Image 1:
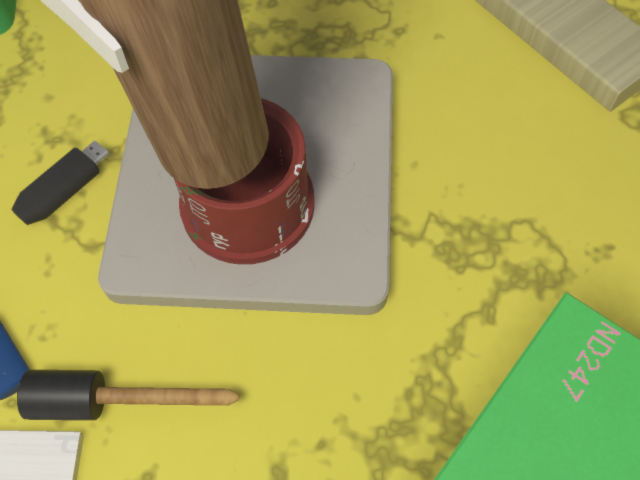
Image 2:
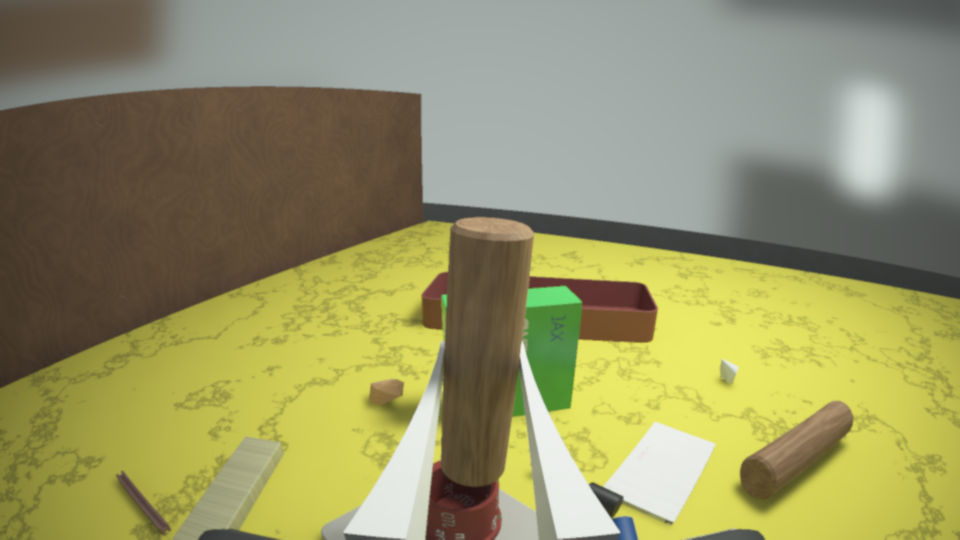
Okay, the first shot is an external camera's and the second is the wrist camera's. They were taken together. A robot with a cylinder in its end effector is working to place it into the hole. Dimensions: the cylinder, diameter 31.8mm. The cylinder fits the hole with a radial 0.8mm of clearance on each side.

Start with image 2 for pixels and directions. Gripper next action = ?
Swing the cylinder's rear end 4° left, pivoting on its tip. Shift the cylinder 7.2 mm left. Then guide it straight in.
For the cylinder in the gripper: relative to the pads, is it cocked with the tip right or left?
Left
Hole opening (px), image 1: [236, 149]
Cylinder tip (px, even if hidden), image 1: [213, 142]
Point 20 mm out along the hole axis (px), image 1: [228, 108]
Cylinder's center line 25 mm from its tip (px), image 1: [194, 90]
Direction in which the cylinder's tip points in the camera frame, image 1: [0.07, 0.41, 0.91]
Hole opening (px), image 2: [458, 482]
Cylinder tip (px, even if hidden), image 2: [472, 466]
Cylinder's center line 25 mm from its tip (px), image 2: [476, 428]
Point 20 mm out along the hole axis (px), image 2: [457, 454]
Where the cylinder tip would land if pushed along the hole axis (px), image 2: [473, 481]
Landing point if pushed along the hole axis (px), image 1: [218, 164]
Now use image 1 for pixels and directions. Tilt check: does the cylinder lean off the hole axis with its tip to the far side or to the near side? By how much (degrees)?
Far side, 2°
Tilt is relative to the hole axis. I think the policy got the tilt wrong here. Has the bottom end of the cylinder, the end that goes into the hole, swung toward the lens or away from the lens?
away
